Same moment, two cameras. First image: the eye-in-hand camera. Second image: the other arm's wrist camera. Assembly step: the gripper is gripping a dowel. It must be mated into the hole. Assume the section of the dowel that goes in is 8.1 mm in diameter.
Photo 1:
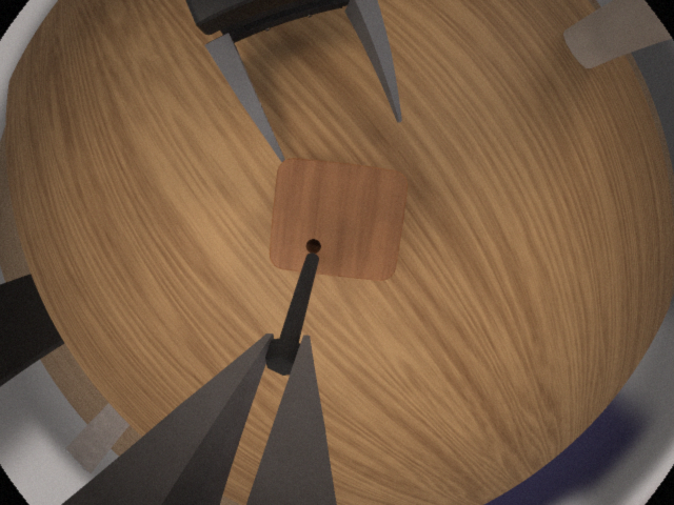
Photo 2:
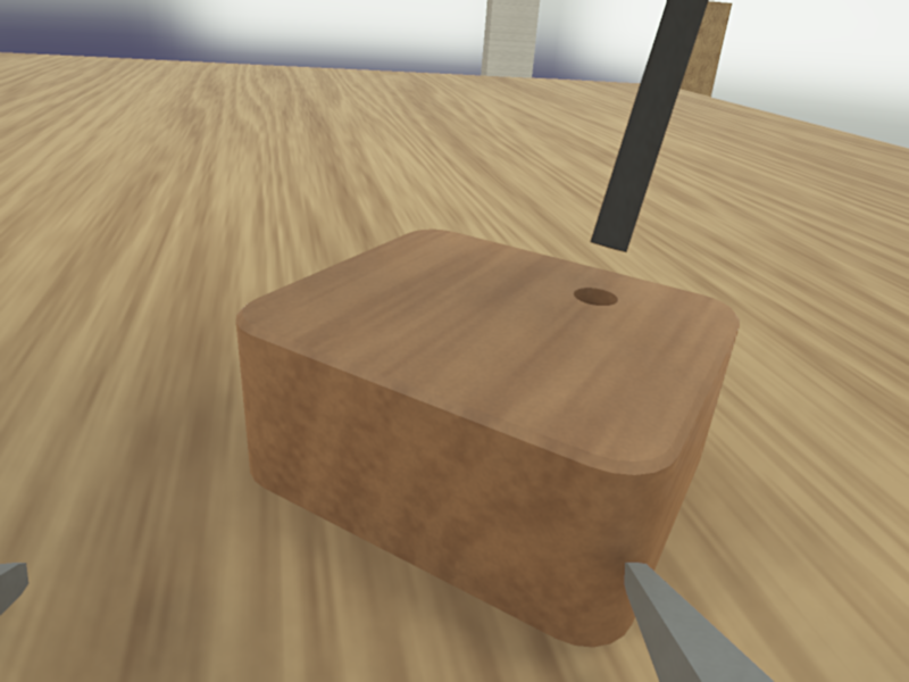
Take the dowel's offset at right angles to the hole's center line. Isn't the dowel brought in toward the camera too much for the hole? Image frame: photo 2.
No

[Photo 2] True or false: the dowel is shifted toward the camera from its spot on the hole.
False

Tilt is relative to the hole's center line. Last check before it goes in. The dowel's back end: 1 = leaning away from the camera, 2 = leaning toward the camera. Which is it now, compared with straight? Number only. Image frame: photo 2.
1

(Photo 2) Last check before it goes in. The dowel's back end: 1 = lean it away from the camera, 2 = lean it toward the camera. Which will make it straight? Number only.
2

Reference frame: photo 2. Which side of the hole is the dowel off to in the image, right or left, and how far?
Right, 1 mm

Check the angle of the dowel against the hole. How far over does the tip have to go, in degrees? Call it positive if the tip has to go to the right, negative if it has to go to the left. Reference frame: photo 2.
+8°

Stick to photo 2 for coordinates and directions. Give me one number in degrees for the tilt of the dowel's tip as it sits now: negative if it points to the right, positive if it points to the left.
+8°

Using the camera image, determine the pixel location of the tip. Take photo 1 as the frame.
[312, 258]

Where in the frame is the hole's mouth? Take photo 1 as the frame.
[313, 246]

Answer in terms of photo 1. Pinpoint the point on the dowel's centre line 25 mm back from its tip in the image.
[304, 285]

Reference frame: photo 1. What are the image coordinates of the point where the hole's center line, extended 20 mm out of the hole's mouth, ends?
[310, 252]

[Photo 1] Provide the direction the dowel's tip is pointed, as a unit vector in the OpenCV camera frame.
[0.08, -0.52, 0.85]

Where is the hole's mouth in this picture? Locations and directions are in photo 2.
[595, 296]

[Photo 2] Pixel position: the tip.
[608, 247]

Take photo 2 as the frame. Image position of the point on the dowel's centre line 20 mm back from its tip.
[638, 153]

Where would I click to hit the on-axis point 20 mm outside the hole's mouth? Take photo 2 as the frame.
[612, 203]

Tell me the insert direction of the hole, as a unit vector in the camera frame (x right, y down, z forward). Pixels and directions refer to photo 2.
[-0.07, 0.89, 0.45]

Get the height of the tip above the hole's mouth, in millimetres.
9

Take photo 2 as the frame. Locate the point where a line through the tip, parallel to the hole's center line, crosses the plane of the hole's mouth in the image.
[600, 287]

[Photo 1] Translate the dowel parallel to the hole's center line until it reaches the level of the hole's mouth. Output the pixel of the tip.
[313, 255]

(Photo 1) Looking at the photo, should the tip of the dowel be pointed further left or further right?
It should be pointed further left.

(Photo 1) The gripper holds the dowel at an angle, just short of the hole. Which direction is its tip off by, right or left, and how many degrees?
Right, 4 degrees
